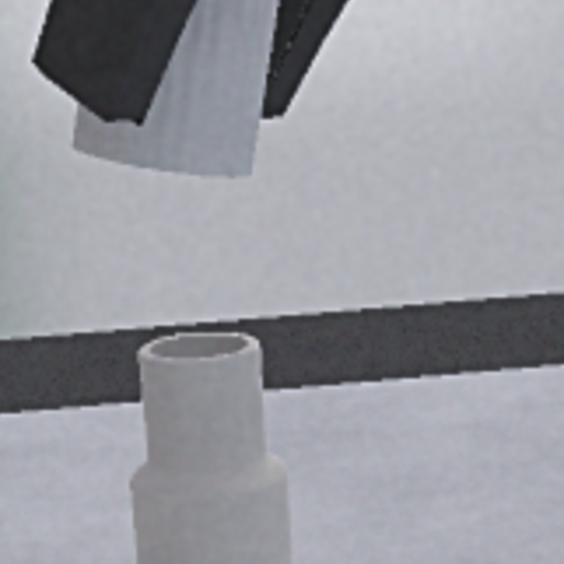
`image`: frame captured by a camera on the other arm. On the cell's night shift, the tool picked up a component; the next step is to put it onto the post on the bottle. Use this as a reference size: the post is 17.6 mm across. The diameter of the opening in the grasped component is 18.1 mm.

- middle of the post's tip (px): (199, 346)
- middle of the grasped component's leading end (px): (162, 160)
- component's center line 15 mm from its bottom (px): (178, 44)
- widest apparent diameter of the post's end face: 121 px
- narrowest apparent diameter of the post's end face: 29 px
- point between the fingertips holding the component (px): (160, 98)
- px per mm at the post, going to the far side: 1.6
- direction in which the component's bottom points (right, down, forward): [-0.15, 0.94, 0.29]
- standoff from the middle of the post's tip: 28.7 mm
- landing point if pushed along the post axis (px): (178, 370)
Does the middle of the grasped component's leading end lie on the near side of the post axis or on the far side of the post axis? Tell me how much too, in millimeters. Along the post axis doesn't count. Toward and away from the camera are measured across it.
near side, 13.2 mm
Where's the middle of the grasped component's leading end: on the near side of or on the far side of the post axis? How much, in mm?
near side, 13.2 mm
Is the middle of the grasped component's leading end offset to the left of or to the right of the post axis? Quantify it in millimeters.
left, 3.1 mm
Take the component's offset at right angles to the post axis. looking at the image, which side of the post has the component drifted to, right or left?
left
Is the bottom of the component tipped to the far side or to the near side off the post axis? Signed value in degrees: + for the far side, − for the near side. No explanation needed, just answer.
-1
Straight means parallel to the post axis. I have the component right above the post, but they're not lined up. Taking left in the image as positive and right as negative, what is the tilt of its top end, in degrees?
-13°
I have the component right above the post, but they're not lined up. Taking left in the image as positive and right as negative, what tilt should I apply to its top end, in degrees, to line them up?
13°
